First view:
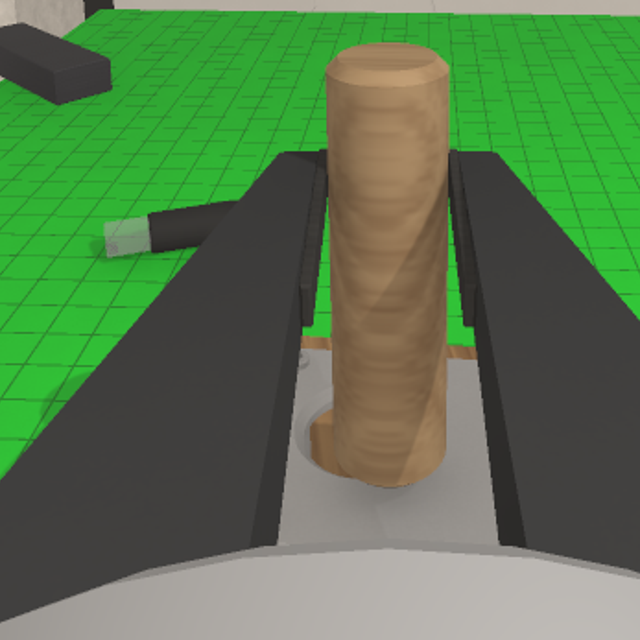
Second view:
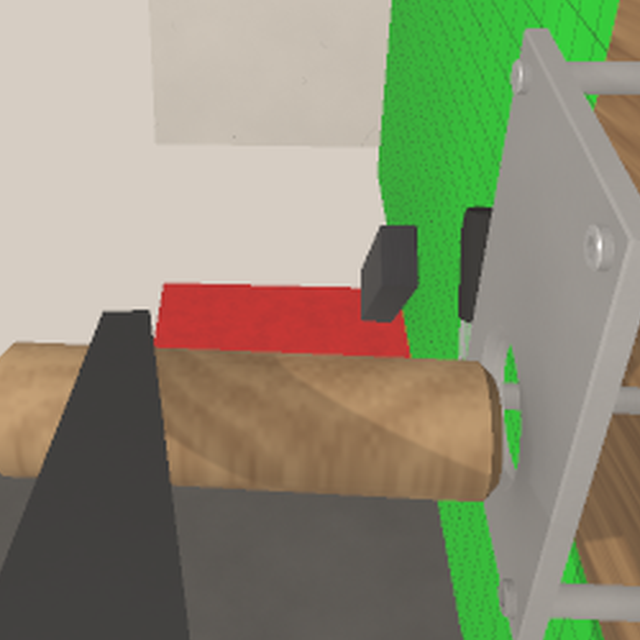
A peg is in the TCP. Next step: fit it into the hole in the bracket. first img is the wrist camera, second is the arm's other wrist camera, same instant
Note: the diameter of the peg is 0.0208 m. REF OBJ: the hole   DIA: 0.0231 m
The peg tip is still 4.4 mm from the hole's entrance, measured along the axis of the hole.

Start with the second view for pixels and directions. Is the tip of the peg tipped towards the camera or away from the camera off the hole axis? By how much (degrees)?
Towards, 1°
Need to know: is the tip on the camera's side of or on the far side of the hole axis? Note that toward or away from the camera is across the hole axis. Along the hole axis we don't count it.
Camera's side
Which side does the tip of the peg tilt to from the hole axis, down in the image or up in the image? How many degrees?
Down, 1°
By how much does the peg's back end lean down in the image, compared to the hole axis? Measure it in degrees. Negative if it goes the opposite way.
-1
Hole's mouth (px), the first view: [361, 426]
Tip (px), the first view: [390, 453]
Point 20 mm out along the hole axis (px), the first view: [360, 338]
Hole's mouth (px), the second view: [498, 405]
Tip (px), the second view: [491, 430]
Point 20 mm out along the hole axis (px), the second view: [377, 401]
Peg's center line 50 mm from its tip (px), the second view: [166, 415]
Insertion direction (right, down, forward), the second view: [1.00, 0.02, -0.06]
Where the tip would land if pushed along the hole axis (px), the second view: [520, 431]
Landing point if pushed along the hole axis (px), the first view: [390, 473]
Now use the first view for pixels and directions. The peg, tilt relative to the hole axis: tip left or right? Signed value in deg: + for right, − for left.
0
